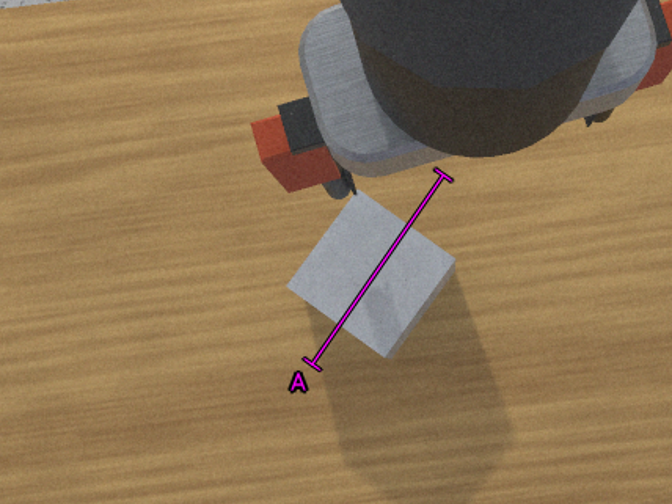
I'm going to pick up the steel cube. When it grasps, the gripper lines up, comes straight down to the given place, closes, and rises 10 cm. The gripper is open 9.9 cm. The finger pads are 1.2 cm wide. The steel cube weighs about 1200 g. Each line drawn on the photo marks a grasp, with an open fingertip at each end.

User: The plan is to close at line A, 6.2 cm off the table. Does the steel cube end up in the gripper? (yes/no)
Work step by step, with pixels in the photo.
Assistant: Open fingertips: (312, 364) and (443, 175)
Way in: clear.
Between the pads: nothing. They close 0.9 cm short of it.
Answer: no
